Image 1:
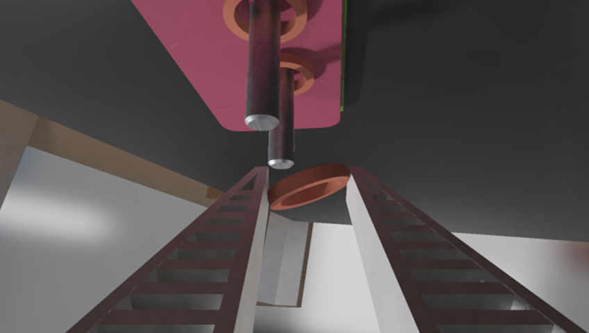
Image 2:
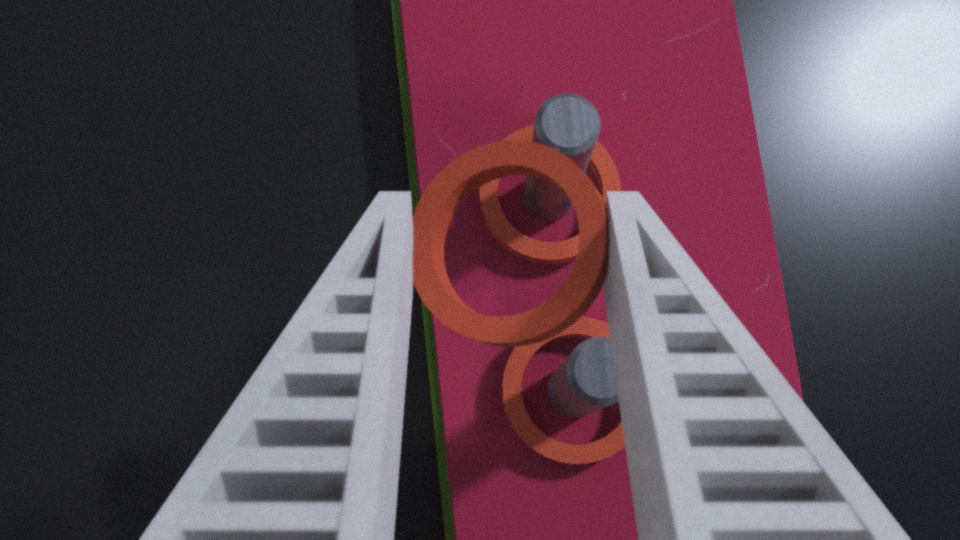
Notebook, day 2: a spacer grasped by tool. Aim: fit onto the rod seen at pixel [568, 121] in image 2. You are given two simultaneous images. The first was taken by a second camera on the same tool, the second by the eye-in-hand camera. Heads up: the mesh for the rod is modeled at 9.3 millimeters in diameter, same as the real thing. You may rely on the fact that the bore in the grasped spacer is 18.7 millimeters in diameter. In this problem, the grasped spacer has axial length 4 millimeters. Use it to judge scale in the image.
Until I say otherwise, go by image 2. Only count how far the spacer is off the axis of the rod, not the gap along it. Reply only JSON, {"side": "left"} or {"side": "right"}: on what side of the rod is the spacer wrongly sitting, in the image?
{"side": "left"}
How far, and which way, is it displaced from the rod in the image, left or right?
3.3 mm left
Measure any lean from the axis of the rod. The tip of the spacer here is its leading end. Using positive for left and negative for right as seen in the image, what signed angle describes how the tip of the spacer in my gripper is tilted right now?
-18°
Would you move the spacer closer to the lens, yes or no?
No
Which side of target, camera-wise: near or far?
Near.
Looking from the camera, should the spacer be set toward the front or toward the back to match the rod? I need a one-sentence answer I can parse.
It should be set toward the back.
